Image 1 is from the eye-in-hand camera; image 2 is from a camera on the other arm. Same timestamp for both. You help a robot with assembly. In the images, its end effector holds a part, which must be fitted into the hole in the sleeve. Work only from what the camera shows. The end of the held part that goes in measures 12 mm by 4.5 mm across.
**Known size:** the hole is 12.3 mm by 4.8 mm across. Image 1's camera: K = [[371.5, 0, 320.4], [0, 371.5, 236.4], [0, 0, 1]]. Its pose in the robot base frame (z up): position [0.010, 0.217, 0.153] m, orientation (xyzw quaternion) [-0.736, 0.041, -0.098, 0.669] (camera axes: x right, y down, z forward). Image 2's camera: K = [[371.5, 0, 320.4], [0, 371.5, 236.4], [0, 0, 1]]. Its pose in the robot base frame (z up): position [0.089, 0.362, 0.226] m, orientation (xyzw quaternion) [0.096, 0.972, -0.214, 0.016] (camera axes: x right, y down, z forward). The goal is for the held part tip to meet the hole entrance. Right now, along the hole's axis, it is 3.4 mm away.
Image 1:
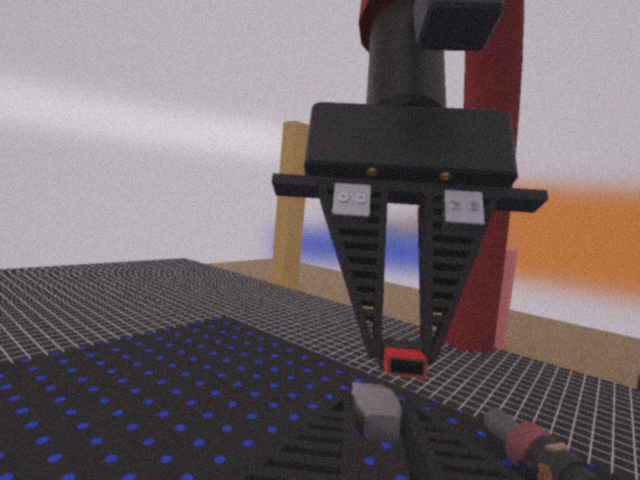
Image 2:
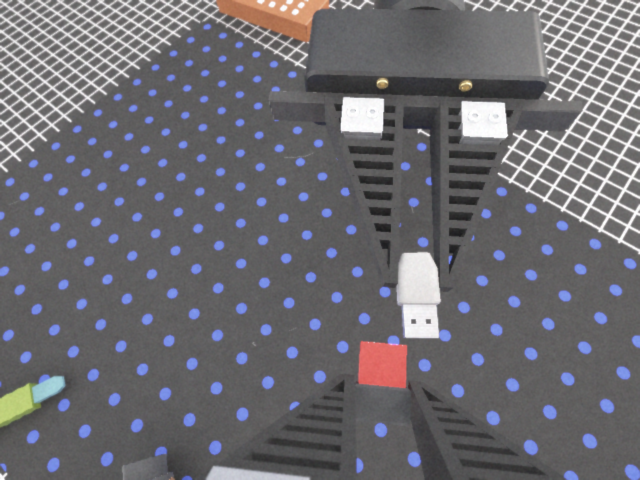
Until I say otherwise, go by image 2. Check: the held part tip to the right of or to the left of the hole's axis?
right

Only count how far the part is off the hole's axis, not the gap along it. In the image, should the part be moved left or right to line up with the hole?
Left

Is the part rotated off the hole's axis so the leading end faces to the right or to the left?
right

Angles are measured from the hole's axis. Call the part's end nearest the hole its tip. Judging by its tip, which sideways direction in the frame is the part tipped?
Right

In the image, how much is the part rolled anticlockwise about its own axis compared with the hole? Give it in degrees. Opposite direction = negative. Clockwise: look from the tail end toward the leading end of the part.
0

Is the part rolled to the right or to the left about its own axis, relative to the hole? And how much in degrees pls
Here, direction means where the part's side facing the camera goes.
0°

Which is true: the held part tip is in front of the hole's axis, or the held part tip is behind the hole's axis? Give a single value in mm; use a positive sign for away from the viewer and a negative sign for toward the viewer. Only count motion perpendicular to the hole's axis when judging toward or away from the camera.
+10.6

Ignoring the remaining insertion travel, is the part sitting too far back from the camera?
Yes.
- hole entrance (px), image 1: [406, 367]
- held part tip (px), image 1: [367, 389]
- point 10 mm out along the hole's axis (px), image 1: [411, 375]
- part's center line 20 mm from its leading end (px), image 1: [376, 411]
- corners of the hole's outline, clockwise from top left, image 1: [391, 359], [423, 362], [422, 375], [390, 371]
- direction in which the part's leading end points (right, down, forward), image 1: [-0.01, 0.04, 1.00]
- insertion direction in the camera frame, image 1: [0.07, 0.05, 1.00]
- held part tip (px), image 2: [420, 338]
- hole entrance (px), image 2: [382, 343]
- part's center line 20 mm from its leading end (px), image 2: [416, 283]
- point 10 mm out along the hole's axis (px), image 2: [383, 314]
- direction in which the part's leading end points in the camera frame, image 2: [0.00, 0.96, -0.29]
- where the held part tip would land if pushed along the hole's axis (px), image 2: [420, 347]
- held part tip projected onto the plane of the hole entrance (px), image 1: [367, 385]

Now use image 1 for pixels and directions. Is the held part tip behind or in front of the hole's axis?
behind
